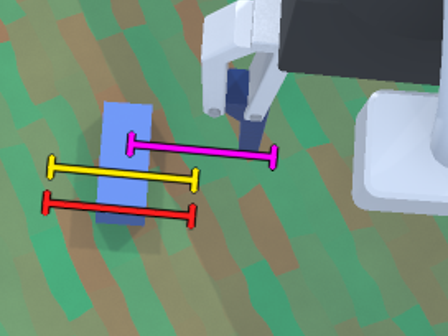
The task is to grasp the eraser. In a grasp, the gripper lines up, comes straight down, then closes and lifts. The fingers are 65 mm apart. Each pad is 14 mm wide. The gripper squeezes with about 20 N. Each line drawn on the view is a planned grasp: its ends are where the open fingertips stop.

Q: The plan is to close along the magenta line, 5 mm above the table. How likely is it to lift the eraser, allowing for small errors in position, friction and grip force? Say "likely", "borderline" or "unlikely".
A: unlikely
